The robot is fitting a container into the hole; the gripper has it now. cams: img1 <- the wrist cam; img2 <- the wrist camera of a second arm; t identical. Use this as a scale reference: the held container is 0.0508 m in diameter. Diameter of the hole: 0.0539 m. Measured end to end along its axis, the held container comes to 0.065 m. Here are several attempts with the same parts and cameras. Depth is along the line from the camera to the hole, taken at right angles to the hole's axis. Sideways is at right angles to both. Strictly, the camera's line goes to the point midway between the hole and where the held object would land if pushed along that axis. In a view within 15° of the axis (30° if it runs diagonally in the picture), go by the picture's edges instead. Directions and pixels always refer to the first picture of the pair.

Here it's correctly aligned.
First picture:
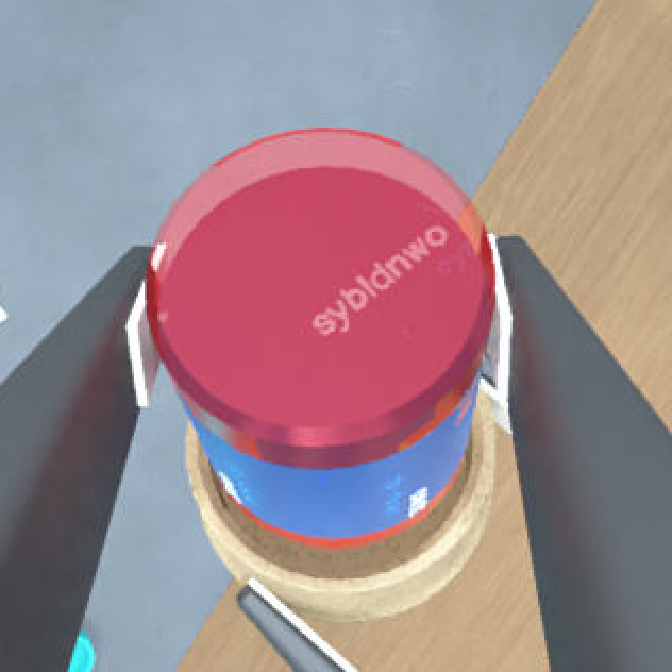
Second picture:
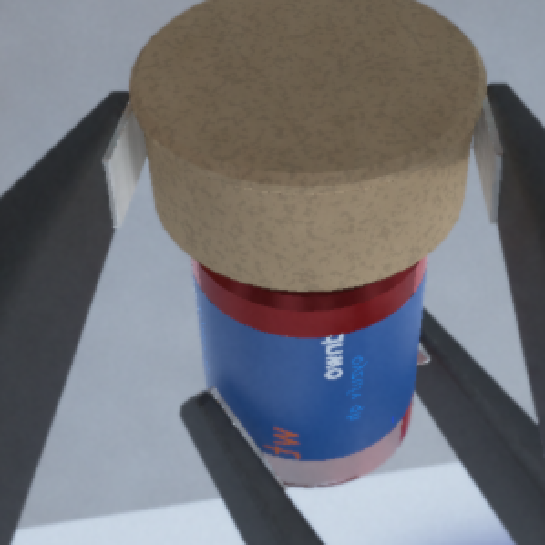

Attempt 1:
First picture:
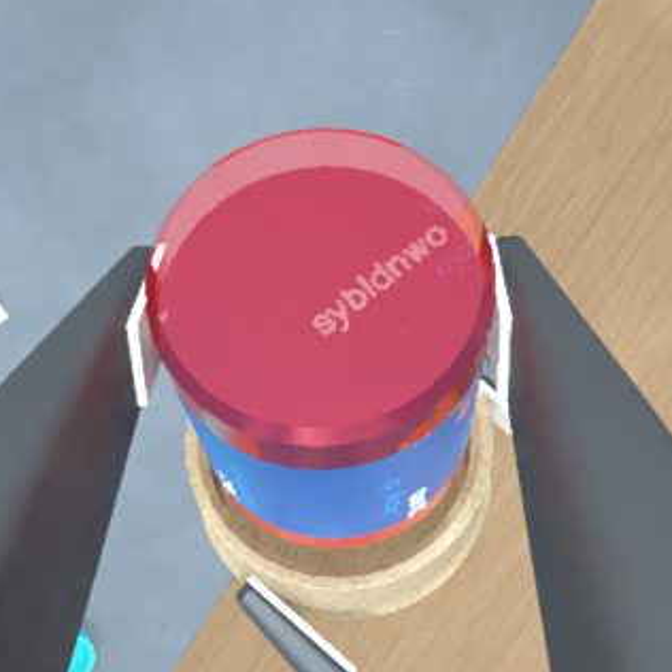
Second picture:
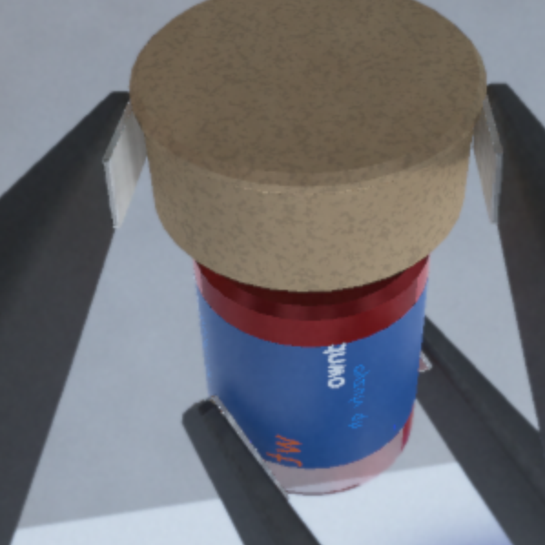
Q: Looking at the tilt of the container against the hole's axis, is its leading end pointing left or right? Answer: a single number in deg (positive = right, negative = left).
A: -0.2
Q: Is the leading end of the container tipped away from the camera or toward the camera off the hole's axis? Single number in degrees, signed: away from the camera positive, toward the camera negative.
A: 0.0
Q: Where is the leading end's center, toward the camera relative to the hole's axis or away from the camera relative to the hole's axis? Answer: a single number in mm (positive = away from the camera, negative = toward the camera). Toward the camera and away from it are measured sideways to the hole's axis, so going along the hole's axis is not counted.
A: -1
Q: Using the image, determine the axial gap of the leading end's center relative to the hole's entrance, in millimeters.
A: 11 mm

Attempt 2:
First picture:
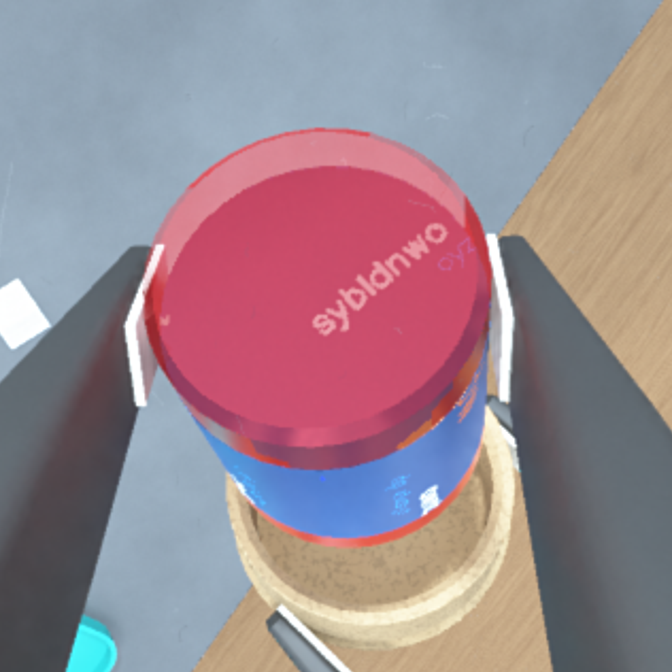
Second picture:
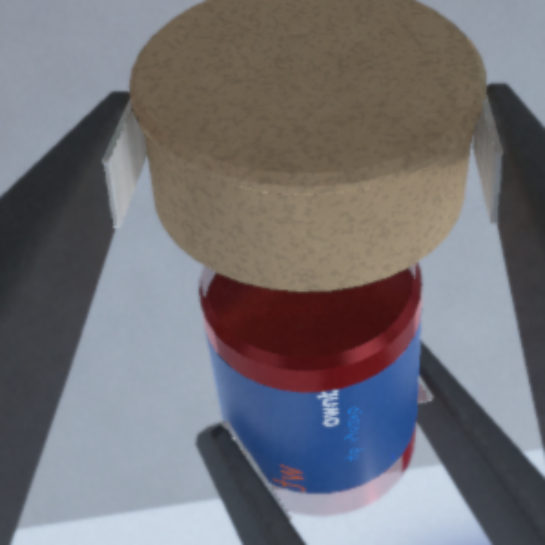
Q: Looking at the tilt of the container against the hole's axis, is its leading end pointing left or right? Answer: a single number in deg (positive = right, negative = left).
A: 3.3
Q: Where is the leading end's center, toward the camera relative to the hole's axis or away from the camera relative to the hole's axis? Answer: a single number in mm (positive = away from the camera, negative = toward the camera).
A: 3
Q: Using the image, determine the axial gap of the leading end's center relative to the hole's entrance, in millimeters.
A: 31 mm

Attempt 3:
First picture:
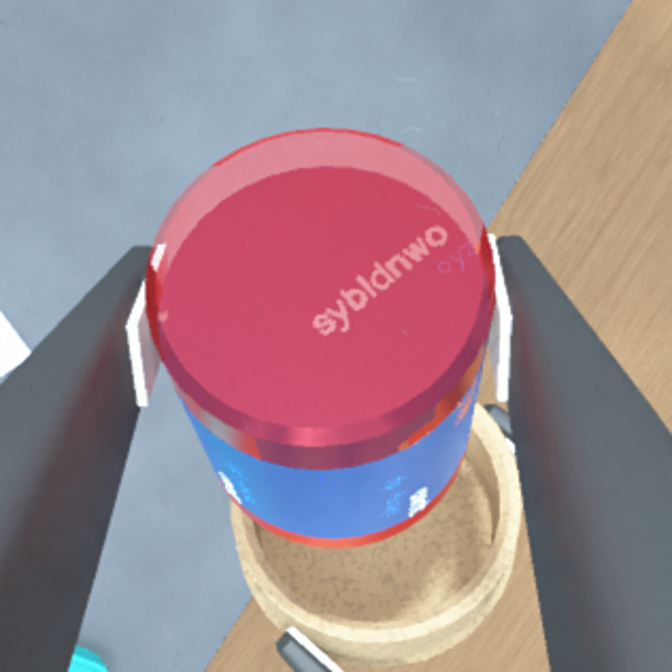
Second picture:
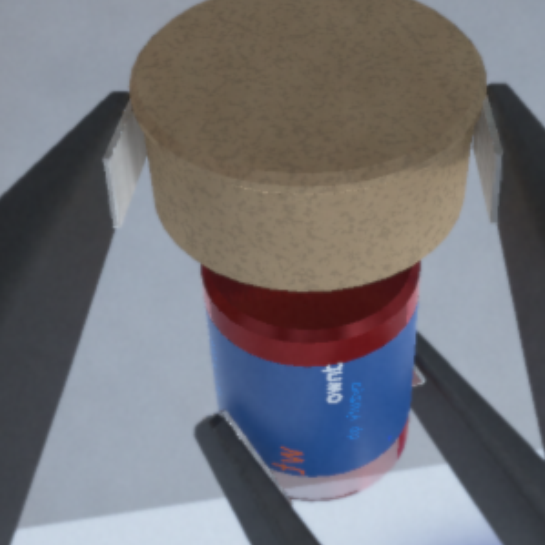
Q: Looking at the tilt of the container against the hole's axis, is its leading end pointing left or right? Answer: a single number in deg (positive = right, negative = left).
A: 0.3
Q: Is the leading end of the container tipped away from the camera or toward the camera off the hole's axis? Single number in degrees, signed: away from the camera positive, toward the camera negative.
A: 0.7
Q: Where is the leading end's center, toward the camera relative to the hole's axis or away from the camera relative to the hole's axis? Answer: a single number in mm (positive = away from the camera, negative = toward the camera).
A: 7
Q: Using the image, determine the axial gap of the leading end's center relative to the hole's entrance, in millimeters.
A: 30 mm

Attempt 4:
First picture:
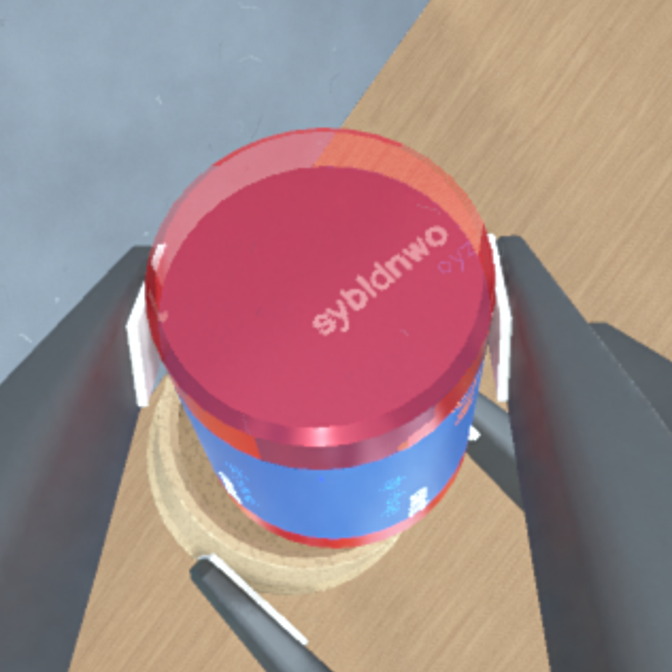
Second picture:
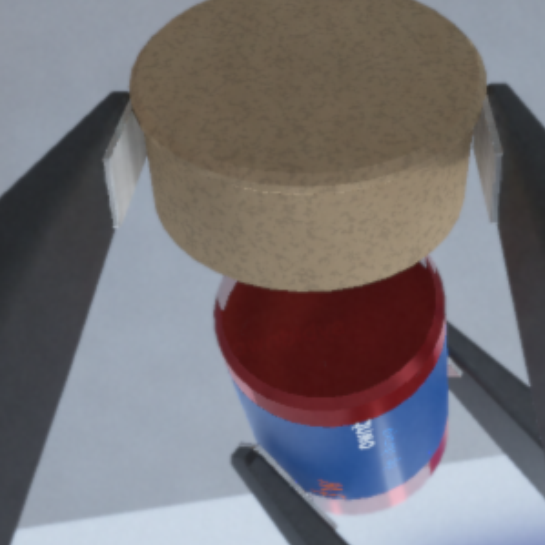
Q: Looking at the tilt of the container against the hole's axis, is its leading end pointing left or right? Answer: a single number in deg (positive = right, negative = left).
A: 12.6
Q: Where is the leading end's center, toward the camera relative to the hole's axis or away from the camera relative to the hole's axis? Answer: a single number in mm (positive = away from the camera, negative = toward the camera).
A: -5
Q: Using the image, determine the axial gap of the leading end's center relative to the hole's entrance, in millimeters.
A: 28 mm
